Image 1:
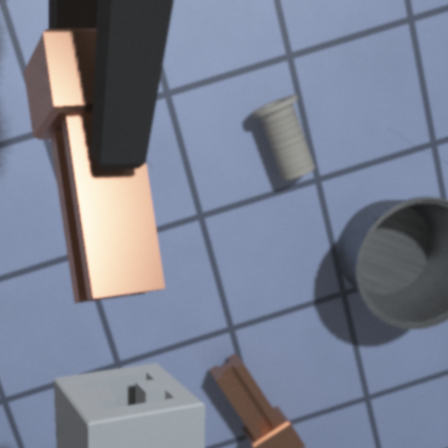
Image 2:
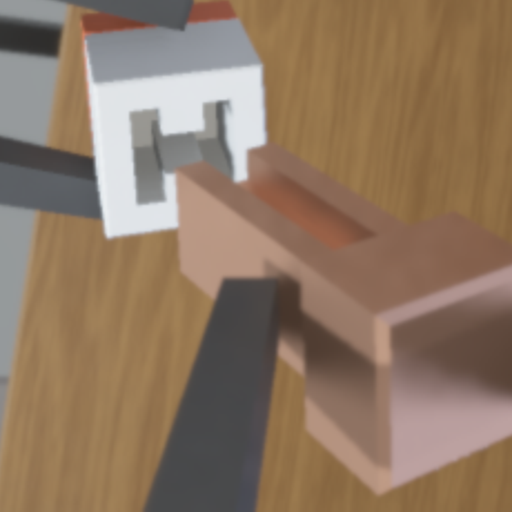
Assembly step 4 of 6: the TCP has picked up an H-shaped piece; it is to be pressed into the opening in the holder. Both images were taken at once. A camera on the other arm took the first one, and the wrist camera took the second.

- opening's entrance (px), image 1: (126,389)
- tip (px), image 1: (118,296)
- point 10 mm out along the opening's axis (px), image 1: (125,342)
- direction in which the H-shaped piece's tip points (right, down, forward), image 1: [0.15, 0.99, -0.04]
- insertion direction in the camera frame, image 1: [0.01, 0.96, 0.27]
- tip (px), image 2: (227,205)
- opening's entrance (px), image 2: (184,152)
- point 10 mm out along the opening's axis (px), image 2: (194,182)
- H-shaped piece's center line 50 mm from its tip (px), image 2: (462,377)
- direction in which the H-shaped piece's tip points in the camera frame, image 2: [-0.58, -0.22, 0.79]
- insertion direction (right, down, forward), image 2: [-0.27, -0.29, 0.92]
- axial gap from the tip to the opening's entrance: 18.6 mm
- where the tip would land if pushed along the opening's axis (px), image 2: (207,148)
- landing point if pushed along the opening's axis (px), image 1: (119,384)

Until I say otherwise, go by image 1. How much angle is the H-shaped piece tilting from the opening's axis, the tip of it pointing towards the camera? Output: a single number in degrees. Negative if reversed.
18

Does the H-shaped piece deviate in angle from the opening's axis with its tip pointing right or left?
right

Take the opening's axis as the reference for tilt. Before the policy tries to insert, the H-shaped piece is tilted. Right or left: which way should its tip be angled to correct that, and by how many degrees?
Left, 8 degrees

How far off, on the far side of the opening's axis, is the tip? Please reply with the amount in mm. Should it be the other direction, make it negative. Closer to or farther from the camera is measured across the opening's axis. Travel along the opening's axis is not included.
3.0

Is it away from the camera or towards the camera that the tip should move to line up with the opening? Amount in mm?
towards, 3.0 mm

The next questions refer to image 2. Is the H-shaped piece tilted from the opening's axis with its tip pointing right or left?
left

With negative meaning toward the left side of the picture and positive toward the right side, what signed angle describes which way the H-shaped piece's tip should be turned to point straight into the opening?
+19°
